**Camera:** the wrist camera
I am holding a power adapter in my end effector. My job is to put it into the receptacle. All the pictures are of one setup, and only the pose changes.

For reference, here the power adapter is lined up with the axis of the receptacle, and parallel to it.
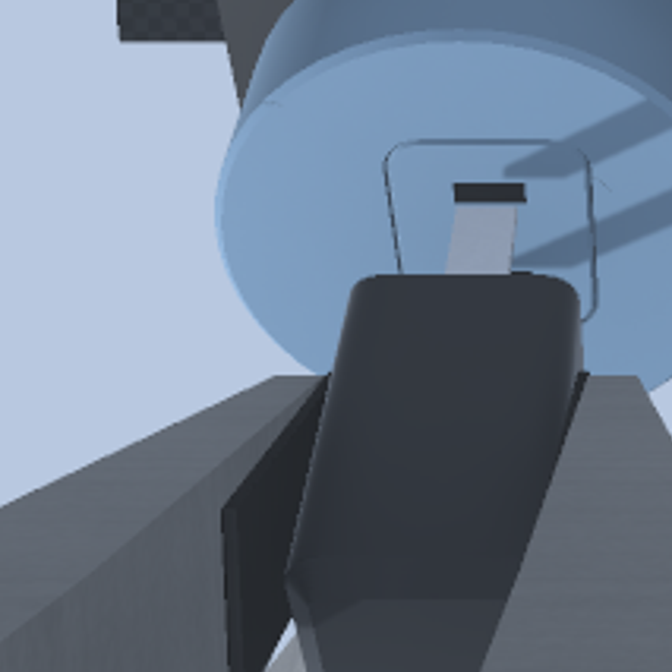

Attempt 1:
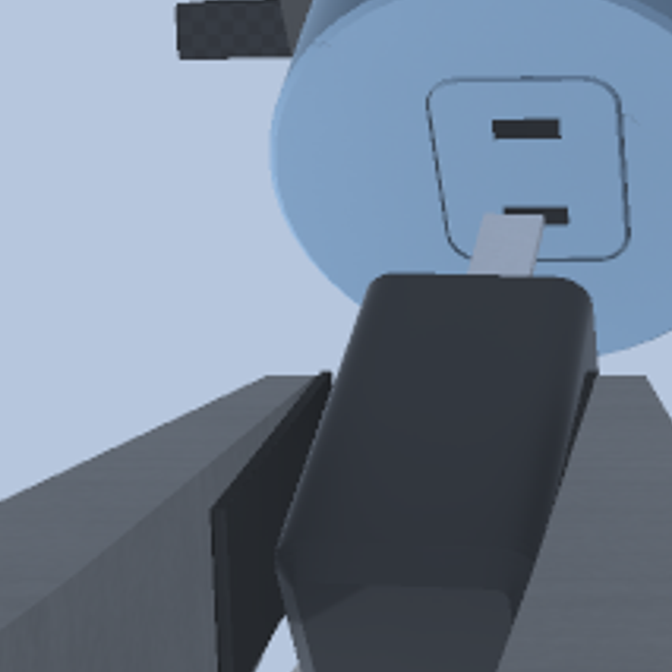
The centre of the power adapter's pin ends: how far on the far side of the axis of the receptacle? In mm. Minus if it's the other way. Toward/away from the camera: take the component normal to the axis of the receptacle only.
-0.1
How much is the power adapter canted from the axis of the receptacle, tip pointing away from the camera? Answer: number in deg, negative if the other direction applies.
1
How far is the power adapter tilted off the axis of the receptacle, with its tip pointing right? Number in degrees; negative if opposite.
3
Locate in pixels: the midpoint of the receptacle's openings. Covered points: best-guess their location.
[531, 173]
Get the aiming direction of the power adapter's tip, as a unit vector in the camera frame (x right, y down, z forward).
[0.07, -0.60, 0.79]
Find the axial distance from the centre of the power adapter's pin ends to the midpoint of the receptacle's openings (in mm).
15.8

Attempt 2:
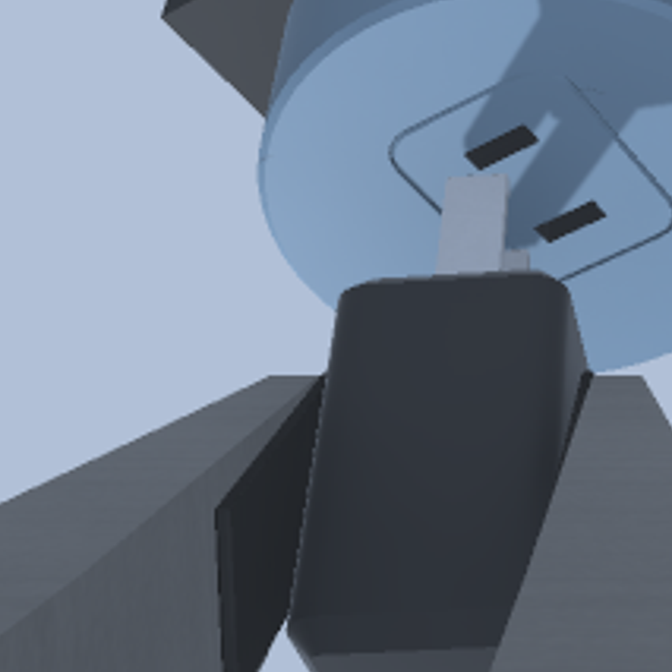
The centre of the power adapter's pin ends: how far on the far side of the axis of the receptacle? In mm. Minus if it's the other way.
3.8
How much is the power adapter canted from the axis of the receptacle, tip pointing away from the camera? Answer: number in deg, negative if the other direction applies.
-7
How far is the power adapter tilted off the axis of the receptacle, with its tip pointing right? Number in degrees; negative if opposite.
1
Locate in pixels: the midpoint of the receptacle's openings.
[536, 185]
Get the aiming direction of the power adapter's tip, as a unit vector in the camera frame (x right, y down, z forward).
[-0.01, -0.77, 0.64]
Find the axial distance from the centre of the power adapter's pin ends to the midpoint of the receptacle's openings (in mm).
1.0

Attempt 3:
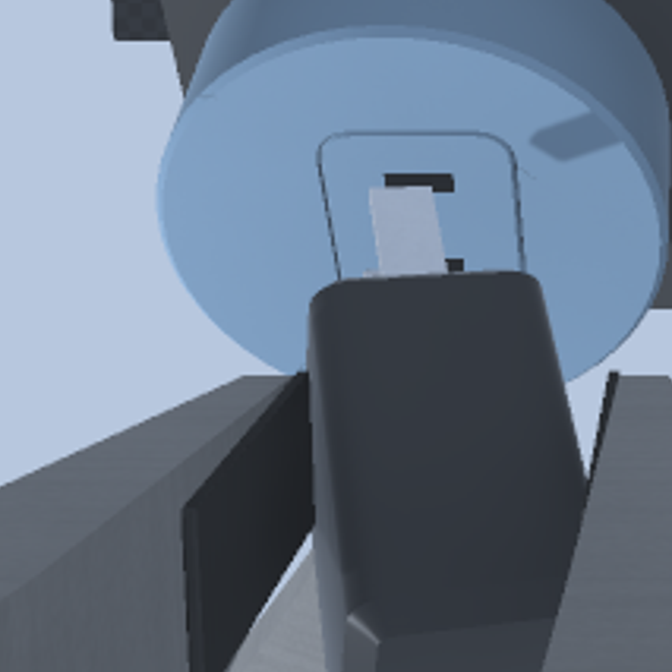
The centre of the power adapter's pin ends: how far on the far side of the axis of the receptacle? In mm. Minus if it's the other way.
-7.5
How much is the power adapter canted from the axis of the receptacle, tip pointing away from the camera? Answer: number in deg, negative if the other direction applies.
-4
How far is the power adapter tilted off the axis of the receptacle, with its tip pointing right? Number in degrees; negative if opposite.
-15
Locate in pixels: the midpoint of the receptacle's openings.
[425, 226]
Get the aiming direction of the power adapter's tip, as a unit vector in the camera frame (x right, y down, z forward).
[-0.24, -0.72, 0.66]
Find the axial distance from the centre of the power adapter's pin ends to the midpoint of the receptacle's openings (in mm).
10.1

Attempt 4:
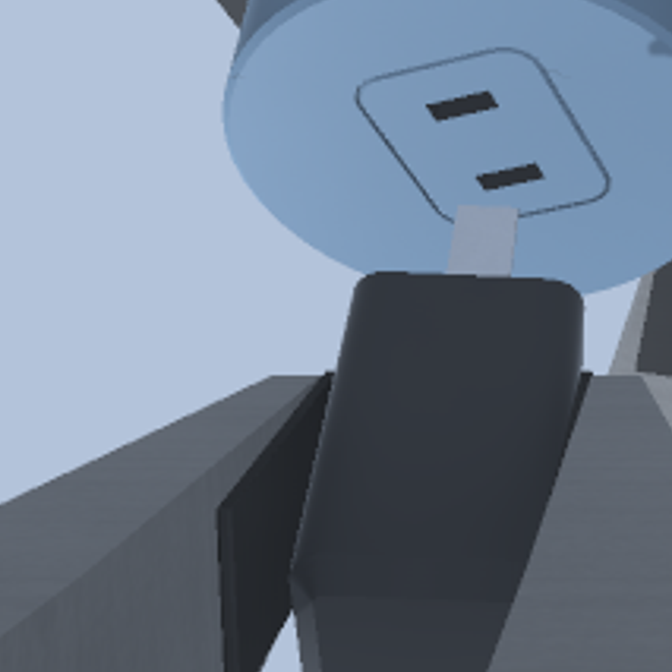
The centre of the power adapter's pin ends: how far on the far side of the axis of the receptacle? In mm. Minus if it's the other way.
1.8
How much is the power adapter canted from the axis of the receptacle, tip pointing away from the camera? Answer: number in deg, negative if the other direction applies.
11
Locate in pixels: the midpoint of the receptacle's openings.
[486, 142]
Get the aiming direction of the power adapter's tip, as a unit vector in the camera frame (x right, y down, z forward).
[0.00, -0.64, 0.77]
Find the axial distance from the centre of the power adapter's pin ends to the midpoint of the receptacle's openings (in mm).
14.1

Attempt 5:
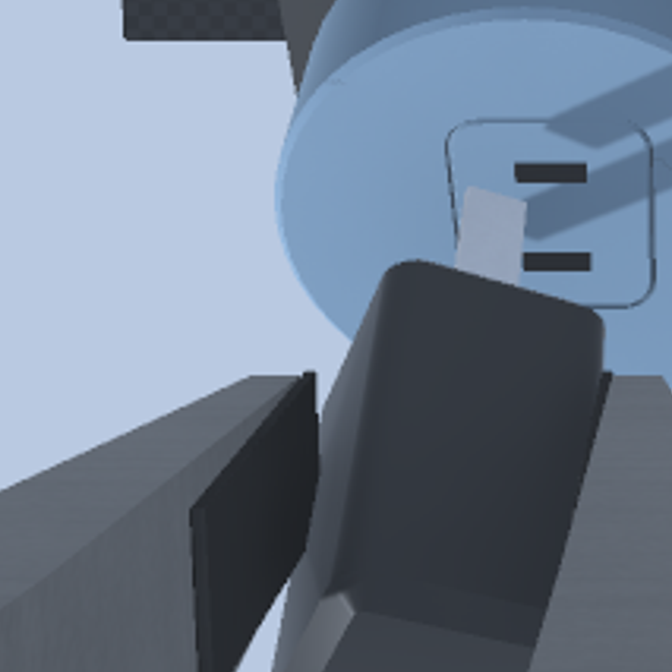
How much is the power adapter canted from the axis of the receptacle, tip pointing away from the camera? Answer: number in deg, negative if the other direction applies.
-5
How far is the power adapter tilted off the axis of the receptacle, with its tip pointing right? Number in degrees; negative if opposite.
-1
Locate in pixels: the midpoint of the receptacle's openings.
[553, 218]
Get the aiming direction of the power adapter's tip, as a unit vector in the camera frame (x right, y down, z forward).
[0.00, -0.71, 0.71]
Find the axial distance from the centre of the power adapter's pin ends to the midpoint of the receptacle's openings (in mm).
4.0

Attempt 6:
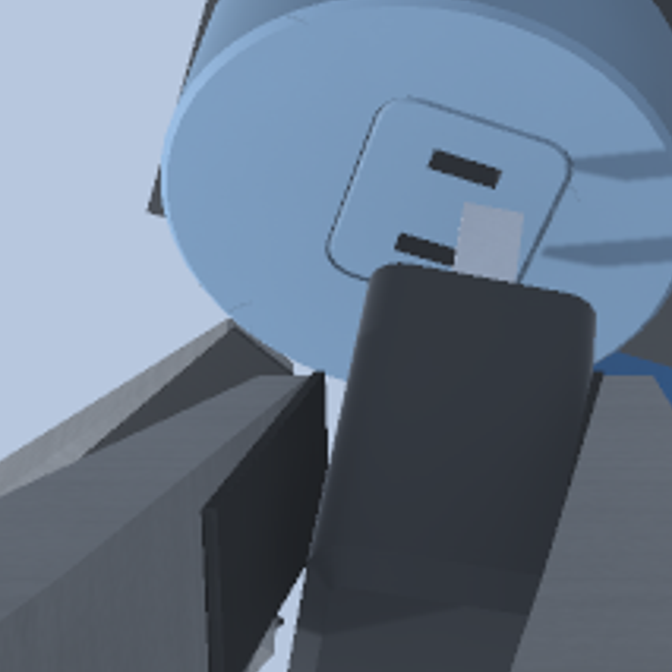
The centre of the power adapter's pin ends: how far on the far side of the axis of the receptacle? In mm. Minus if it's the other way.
0.8
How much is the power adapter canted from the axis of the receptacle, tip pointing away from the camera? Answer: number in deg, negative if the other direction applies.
0
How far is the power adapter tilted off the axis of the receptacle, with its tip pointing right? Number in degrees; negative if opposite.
0
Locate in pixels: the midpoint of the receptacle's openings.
[447, 210]
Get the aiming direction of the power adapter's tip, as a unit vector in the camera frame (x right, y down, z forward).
[0.00, -0.64, 0.77]
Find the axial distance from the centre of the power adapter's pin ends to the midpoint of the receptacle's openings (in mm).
5.2

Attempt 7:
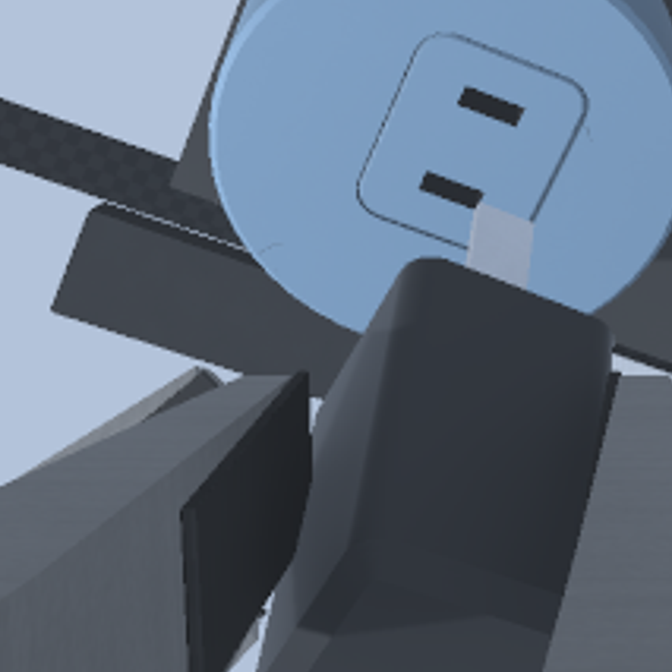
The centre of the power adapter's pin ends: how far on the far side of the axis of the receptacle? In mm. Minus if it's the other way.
-1.8
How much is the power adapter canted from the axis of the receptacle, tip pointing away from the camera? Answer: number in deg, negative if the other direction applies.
-10
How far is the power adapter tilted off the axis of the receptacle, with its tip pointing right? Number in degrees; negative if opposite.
3
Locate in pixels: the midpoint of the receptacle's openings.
[471, 149]
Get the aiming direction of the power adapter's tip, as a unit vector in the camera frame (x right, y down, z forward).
[0.00, -0.64, 0.77]
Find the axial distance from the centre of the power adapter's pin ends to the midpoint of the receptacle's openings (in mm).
26.3
